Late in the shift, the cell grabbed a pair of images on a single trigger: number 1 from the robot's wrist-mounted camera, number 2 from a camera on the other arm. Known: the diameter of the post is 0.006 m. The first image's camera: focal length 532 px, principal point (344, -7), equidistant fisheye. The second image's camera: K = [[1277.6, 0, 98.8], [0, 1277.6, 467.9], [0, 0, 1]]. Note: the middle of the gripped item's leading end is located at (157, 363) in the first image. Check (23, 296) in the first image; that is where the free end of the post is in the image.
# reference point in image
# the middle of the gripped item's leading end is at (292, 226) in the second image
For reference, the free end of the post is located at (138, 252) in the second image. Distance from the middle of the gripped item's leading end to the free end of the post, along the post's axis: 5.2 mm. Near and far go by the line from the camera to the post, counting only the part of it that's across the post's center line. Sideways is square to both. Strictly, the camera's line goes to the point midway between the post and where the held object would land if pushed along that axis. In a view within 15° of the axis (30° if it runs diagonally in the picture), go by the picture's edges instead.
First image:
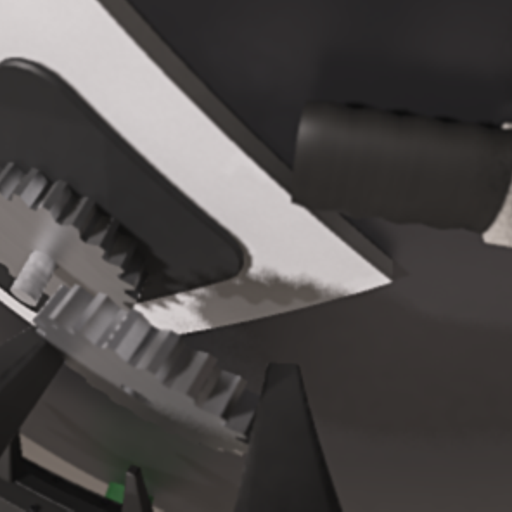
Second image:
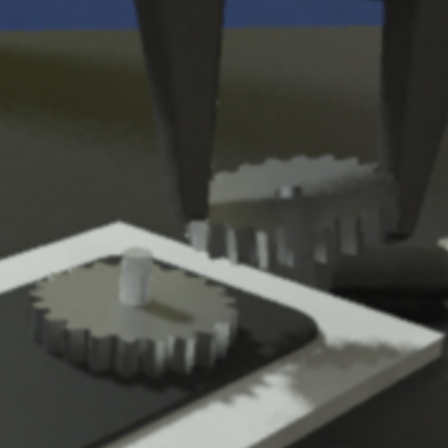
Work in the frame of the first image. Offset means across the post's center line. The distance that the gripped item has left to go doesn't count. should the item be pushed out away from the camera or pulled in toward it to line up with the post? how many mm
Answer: pushed out away from the camera, 16.5 mm
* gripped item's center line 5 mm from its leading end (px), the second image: (290, 202)
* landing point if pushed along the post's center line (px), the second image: (288, 249)
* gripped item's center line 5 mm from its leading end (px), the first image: (143, 385)
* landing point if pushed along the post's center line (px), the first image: (166, 339)
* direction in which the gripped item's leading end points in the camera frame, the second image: [0.14, 0.84, 0.52]
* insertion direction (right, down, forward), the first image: [0.11, -0.44, 0.89]
